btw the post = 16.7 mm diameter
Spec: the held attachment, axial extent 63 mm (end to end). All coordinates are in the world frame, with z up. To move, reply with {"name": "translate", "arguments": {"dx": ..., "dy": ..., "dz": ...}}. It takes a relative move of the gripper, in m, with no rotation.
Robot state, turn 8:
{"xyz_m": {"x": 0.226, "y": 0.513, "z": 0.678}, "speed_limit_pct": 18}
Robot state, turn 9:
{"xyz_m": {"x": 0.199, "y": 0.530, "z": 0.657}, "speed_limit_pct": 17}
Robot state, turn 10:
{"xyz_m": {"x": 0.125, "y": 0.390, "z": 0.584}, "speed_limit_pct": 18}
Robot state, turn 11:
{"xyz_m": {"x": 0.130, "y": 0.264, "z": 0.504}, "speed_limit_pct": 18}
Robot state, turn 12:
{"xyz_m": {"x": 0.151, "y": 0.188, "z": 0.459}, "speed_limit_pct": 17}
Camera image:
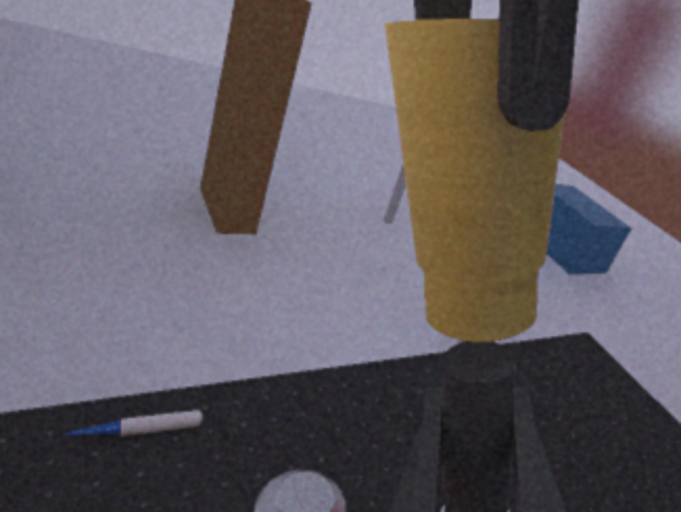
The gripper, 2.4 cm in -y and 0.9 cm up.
{"name": "translate", "arguments": {"dx": 0.000, "dy": -0.024, "dz": 0.009}}

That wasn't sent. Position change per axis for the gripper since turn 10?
{"x": 0.026, "y": -0.202, "z": -0.125}
